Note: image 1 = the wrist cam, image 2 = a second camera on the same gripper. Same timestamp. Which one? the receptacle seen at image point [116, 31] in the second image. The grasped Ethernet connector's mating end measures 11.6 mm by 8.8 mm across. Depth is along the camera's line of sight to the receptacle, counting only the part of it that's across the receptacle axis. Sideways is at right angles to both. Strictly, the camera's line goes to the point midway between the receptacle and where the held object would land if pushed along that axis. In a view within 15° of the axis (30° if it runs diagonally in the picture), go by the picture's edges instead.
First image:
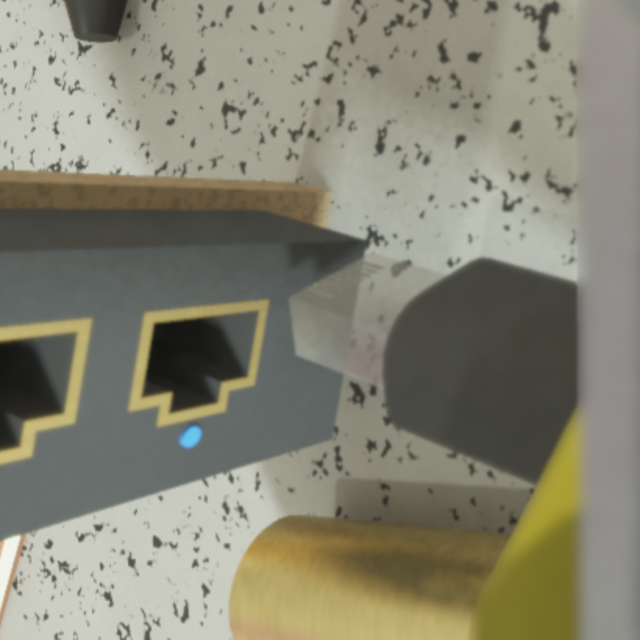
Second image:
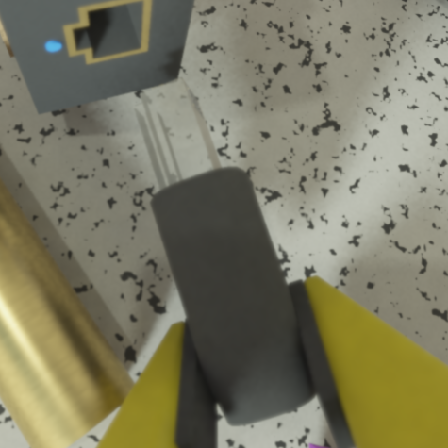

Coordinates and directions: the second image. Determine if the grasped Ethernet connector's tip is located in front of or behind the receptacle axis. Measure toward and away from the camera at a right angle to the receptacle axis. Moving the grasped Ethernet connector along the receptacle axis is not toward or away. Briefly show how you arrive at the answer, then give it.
The second image: tip at (170, 97), receptacle at (116, 31)
The first image: tip at (333, 301), receptacle at (203, 351)
Let g be the gap along the axis, d the offset away from the second image's camera, and s the offset to the right in the second image
s ≈ 4.5 mm
In the second image it looks 11.4 mm out along the axis: 0.87 g + 0.5 d - 0.02 s = 11.4
In the first image it looks -9.6 mm across the axis (down is positive): -0.59 d - 0.81 s = -9.6
Solving: g = 7.4 mm, d = 10.1 mm
So: Behind

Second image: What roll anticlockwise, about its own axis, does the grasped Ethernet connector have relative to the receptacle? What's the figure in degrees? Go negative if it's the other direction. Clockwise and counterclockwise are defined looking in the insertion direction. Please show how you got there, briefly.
Across its tip, its midline runs from (144, 107) to (197, 86)
Matched to the receptacle, that would run from (143, 103) to (197, 90)
So it's rolled about 21° anticlockwise
So: 21

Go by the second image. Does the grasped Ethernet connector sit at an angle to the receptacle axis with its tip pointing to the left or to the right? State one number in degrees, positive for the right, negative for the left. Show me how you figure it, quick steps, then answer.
Tip at (170, 97)
30 mm back along its center line: (233, 284)
If it were straight, that would be at (233, 284)
The difference has a component of 0.0 px to the left
At about 6.98 px/mm, that's 0.0 / 6.98 = 0.0 mm
Its back end leans asin(0.0 / 30) = 0° that way
So: 0
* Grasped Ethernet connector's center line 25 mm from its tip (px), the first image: (530, 368)
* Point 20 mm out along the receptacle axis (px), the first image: (349, 412)
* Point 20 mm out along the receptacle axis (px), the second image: (159, 164)
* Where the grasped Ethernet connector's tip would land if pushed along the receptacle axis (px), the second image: (156, 54)
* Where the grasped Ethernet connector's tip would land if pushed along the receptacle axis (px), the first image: (284, 284)
